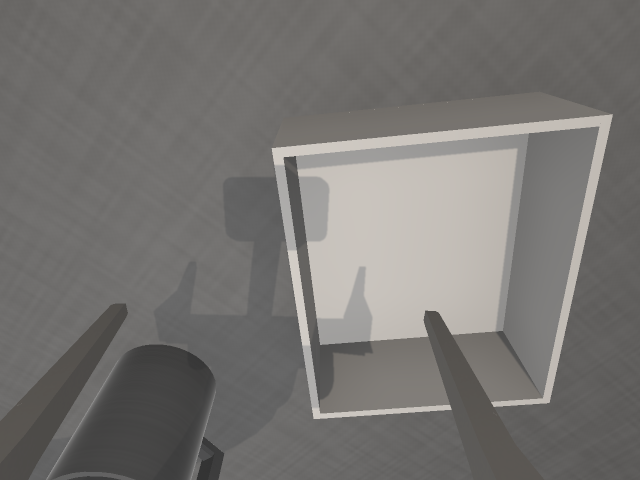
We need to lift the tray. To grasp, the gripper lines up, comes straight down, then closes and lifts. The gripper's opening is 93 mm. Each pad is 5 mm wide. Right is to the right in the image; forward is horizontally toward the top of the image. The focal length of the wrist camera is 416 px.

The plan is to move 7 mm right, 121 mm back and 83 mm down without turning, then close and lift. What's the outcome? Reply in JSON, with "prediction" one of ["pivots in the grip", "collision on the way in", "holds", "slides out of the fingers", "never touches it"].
{"prediction": "never touches it"}

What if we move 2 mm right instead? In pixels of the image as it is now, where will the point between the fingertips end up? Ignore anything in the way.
(283, 311)

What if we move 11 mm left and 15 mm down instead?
(248, 284)

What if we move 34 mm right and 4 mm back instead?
(383, 323)

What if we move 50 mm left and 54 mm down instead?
(170, 234)

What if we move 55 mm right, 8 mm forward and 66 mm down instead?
(413, 206)

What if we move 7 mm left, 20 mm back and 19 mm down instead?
(266, 323)

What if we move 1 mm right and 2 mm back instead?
(279, 317)
